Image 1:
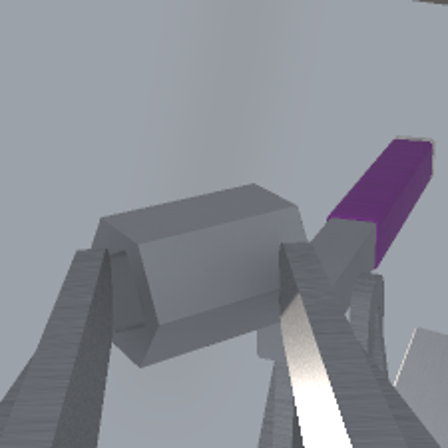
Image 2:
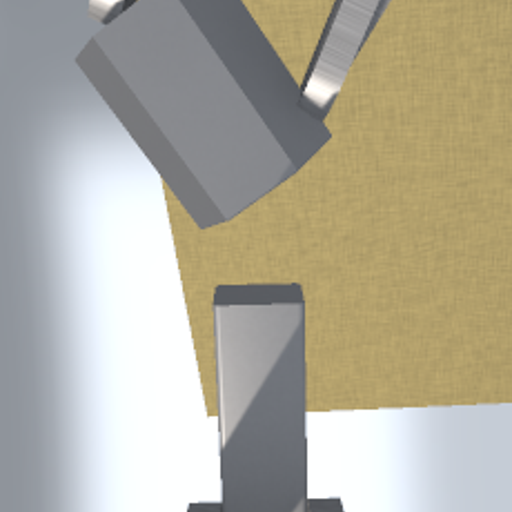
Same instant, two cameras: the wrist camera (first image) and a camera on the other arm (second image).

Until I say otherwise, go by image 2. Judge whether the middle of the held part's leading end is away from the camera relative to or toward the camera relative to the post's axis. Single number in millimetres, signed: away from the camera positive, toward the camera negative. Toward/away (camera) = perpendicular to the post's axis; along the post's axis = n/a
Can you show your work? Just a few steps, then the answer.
Image 2: leading end at x=265, y=184, post at x=258, y=294
Image 1: leading end at x=274, y=250, post at x=285, y=335
Let g be the gap along the axis, d the offset away from image 2's camera, and s the offset to the right in image 2
s ≈ 1.6 mm
In image 2 it looks 17.6 mm out along the axis: 0.97 g + 0.23 d = 17.6
In image 1 it looks -11.5 mm out along the axis: 0.53 g - 0.73 d - 0.44 s = -11.5
Solving: g = 12.5 mm, d = 23.9 mm
Answer: 23.9
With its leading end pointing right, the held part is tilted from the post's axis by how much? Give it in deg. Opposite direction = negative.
34
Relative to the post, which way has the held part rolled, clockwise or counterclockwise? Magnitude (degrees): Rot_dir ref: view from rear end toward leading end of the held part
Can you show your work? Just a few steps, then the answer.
Across its leading end, its midline runs from x=214, y=226 to x=315, y=143
Matched to the post, that would run from x=209, y=225 to x=323, y=142
So it's rolled about 26° counterclockwise
Answer: Counterclockwise, 26°
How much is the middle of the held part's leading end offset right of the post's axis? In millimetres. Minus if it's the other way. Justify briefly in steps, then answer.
Leading end at x=265, y=184, post at x=258, y=294
Gap along the axis ≈ 12.4 mm
Pushed straight on, it lands at x=267, y=260
Its miss has a component of 10.3 px right
Scale that way ≈ 6.48 px/mm
Offset = 10.3 / 6.48 = 1.6 mm
Answer: 1.6
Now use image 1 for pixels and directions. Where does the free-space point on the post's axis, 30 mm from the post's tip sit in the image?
x=233, y=407
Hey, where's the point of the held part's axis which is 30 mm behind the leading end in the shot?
x=132, y=288
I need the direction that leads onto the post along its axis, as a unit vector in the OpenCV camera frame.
[0.36, -0.28, 0.89]
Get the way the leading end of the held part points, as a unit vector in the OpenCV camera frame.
[0.82, -0.18, 0.54]
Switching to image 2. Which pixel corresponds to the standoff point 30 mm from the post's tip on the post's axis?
x=251, y=73
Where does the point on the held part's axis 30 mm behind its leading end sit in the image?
x=150, y=21
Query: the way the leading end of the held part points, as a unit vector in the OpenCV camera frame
[0.57, 0.76, 0.30]
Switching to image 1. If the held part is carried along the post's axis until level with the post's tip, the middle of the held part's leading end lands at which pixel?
x=294, y=228
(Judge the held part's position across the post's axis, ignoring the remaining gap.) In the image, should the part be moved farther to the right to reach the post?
No
